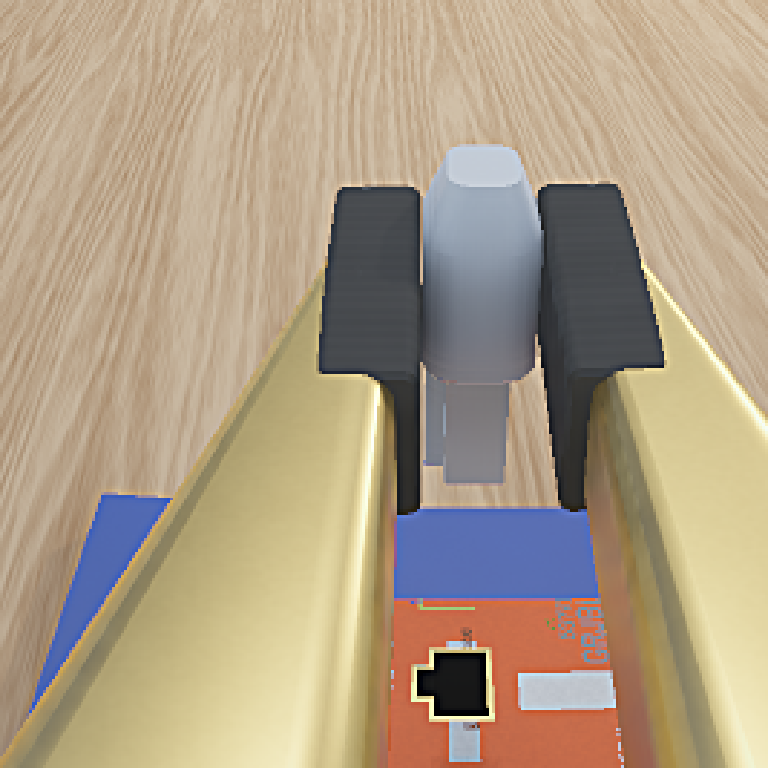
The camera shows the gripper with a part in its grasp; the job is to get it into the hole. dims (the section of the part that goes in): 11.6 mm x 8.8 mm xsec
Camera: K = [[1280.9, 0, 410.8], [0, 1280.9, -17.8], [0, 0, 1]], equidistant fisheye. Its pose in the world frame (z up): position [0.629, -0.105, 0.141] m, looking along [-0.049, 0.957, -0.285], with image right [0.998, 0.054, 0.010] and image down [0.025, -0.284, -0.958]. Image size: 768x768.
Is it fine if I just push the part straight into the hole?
Yes. It's lined up and straight, so push it straight in.

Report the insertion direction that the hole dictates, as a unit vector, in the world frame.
[0.00, 0.00, -1.00]

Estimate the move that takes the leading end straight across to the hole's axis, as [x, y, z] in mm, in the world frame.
[-0.1, 0.1, 0.0]
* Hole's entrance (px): (460, 683)
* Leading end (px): (472, 453)
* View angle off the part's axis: 52 deg
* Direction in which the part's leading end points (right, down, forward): [-0.01, 0.96, 0.28]
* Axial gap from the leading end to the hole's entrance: 39 mm
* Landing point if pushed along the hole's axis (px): (461, 684)
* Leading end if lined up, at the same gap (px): (471, 453)
